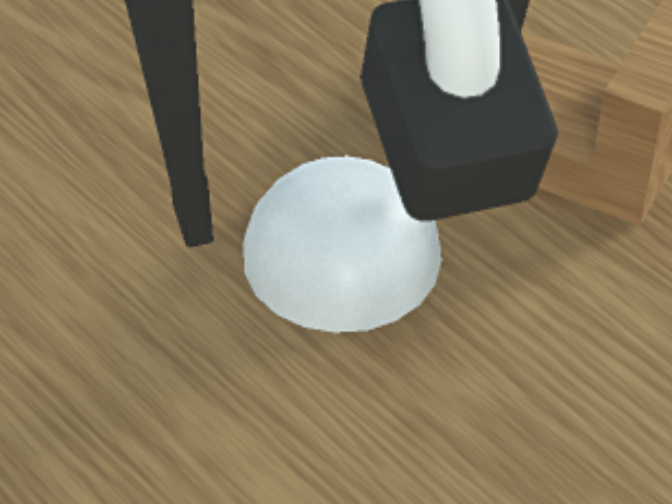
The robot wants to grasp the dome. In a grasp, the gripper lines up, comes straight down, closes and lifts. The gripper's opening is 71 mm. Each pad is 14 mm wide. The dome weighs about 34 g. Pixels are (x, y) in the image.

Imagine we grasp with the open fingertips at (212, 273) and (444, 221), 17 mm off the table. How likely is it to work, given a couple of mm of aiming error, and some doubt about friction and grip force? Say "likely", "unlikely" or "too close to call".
too close to call
